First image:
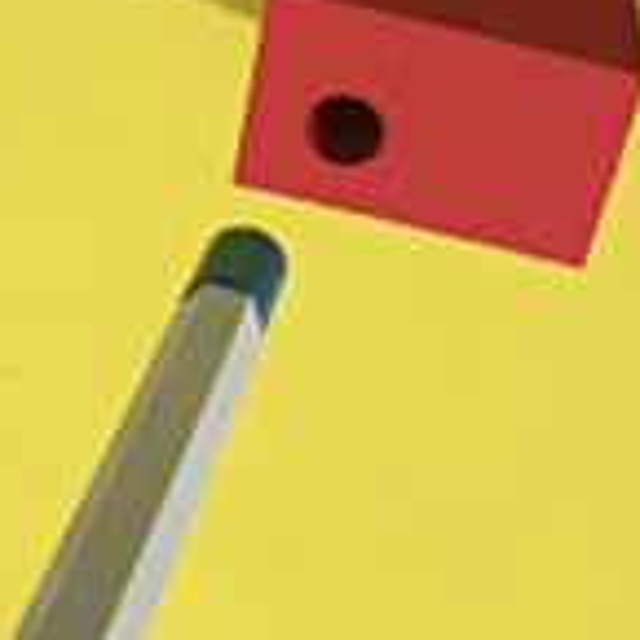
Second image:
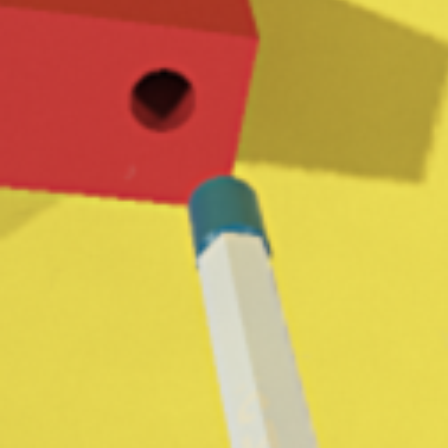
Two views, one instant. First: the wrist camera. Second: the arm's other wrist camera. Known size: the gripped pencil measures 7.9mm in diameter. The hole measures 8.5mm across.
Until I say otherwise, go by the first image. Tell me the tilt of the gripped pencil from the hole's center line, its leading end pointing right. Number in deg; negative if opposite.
3
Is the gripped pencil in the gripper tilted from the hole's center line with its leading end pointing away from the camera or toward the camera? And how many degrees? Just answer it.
away, 5°
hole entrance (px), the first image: [345, 131]
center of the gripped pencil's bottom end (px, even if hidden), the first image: [247, 259]
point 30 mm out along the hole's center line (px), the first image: [307, 293]
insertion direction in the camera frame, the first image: [0.29, -0.60, 0.75]
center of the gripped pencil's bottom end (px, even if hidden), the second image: [222, 202]
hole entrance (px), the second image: [162, 100]
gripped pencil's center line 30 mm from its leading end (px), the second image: [259, 376]
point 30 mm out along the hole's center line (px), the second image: [169, 206]
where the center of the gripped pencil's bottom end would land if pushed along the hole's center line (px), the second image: [208, 107]
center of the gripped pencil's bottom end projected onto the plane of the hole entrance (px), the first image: [289, 116]
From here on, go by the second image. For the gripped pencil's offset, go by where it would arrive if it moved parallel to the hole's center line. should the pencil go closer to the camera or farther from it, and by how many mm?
closer to the camera, 1.7 mm
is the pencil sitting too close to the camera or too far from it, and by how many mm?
too far from the camera, 1.7 mm
